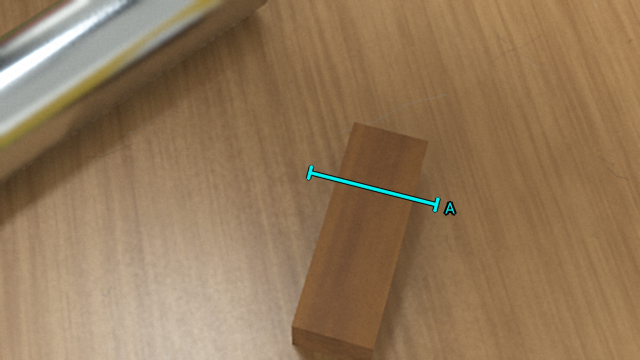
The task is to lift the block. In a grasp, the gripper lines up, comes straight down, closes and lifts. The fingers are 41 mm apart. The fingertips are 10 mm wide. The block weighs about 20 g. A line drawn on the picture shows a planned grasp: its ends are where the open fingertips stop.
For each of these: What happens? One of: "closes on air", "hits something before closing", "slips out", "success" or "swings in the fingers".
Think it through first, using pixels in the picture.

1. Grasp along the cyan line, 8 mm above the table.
Open fingertips: (309, 172) and (436, 204)
Way in: clear.
The fingers overlap it by 13 mm from their tips.
Width at the pads: 23 mm
Once gripped, the pads press on it head-on.
Weight: about 20 g
Center of mass: (361, 241), 20 mm horizontally from the middle of where it's gripped
The pads can hold that.
Answer: success
